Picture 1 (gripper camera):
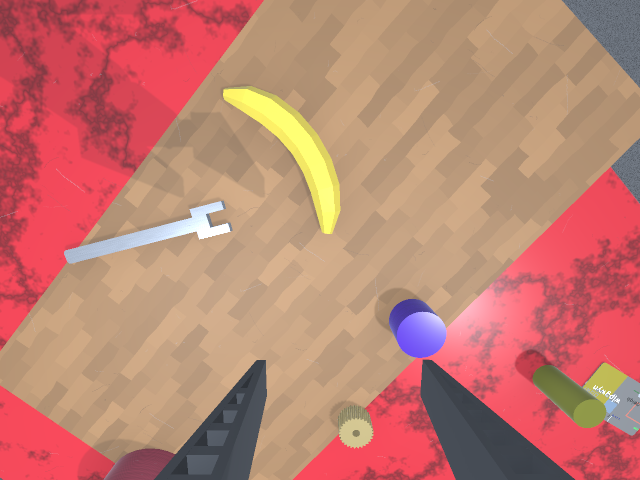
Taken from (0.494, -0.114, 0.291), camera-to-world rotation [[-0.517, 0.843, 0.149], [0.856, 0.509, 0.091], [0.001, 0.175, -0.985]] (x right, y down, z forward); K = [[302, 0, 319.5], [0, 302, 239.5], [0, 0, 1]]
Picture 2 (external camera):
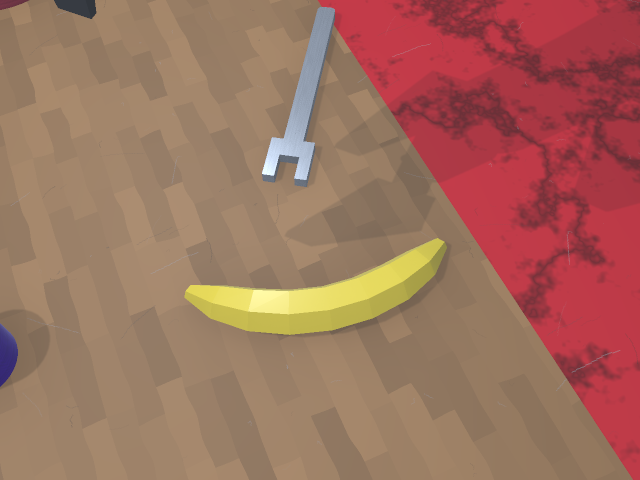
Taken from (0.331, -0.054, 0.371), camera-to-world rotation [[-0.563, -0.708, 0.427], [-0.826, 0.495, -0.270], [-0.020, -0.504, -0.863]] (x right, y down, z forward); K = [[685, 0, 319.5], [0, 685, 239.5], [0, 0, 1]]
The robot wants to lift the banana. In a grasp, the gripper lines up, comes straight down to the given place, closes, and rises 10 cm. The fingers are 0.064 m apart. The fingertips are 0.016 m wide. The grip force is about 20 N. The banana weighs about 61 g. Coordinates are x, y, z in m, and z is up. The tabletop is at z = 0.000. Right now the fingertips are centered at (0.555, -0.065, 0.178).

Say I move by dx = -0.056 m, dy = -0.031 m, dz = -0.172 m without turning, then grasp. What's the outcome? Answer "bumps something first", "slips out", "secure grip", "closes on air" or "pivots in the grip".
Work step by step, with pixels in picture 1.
Open fingertips: (298, 201) and (366, 201)
Their height above the table: 0.006 m
Way in: clear.
The fingers overlap it by 0.016 m from their tips.
Width at the pads: 0.027 m
Once gripped, the pads press on it about 5° from head-on.
Weight: about 61 g
Center of mass: (298, 149), 0.055 m horizontally from the middle of where it's gripped
The pads can hold that.
Answer: secure grip
